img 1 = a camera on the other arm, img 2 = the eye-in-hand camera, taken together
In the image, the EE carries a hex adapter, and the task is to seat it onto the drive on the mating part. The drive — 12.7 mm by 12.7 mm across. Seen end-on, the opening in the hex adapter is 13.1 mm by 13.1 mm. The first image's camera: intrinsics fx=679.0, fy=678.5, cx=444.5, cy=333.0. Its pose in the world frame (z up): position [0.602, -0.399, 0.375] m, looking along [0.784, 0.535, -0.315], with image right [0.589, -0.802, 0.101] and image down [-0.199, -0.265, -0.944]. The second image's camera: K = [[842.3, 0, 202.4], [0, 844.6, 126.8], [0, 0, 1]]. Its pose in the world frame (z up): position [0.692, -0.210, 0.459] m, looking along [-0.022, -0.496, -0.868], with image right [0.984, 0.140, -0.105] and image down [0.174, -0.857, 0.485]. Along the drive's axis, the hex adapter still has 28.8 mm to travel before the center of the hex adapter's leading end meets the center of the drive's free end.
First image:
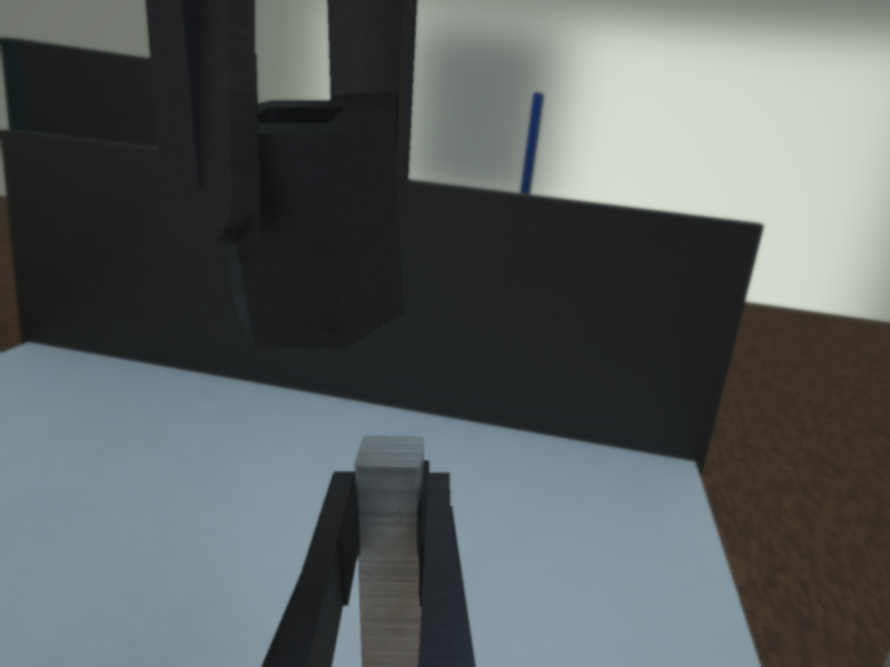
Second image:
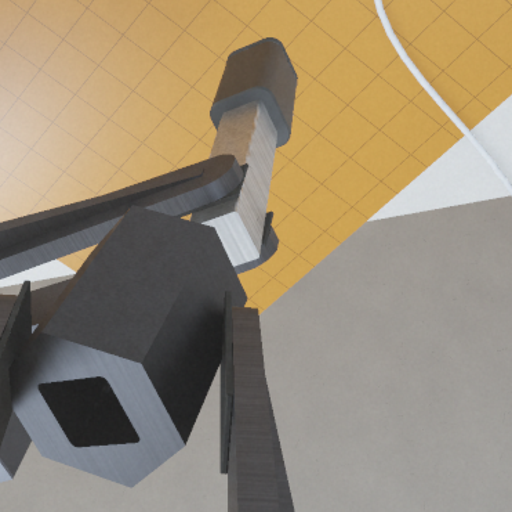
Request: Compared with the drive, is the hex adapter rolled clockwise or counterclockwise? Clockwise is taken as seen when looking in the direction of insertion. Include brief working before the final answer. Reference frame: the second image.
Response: Across its leading end, its midline runs from [135, 208] to [199, 335]
Matched to the drive, that would run from [132, 209] to [202, 335]
So it's rolled about 2° clockwise
So: clockwise
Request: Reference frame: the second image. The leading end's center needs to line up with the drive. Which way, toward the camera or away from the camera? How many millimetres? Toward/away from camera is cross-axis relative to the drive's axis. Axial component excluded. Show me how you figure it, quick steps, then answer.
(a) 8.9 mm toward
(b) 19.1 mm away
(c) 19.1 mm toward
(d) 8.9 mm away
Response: The second image: leading end at [168, 273], drive at [223, 243]
The first image: leading end at [318, 312], drive at [390, 450]
Let g be the gap along the axis, d the offset away from the second image's camera, and s the offset to the right in the second image
s ≈ -9.1 mm
In the second image it looks 7.8 mm out along the axis: 0.54 g + 0.84 d + 0.04 s = 7.8
In the first image it looks 25.4 mm out along the axis: 0.88 g - 0.33 d + 0.33 s = 25.4
Solving: g = 28.9 mm, d = -8.9 mm
So: d
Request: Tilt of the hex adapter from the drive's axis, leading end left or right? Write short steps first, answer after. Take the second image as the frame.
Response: Leading end at [168, 273]
30 mm back along its center line: [102, 388]
If it were straight, that would be at [133, 383]
The difference has a component of 29.0 px left
At about 6.41 px/mm, that's 29.0 / 6.41 = 4.5 mm
Its rear end leans asin(4.5 / 30) = 9° that way, so its leading end points right
So: right
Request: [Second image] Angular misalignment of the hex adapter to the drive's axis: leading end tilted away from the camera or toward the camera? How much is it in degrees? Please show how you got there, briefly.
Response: Leading end at [168, 273]
30 mm back along its center line: [102, 388]
If it were straight, that would be at [133, 383]
The difference has a component of 15.0 px away from the camera
At about 4.91 px/mm, that's 15.0 / 4.91 = 3.1 mm
Its rear end leans asin(3.1 / 30) = 6° that way, so its leading end points toward the camera
So: 6° toward
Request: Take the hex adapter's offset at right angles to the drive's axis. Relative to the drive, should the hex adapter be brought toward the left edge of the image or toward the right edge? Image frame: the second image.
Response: It should be brought toward the right edge.
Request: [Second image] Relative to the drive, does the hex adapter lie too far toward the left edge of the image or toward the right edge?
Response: It lies too far toward the left edge.
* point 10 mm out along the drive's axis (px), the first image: [389, 404]
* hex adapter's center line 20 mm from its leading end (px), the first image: [307, 207]
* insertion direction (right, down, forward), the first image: [-0.01, 0.95, 0.31]
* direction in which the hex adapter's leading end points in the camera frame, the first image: [0.01, 0.88, 0.48]
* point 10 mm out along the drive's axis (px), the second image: [217, 268]
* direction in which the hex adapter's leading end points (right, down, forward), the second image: [0.31, -0.45, 0.84]
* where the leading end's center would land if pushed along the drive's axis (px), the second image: [192, 198]
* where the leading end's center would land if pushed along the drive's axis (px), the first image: [325, 452]
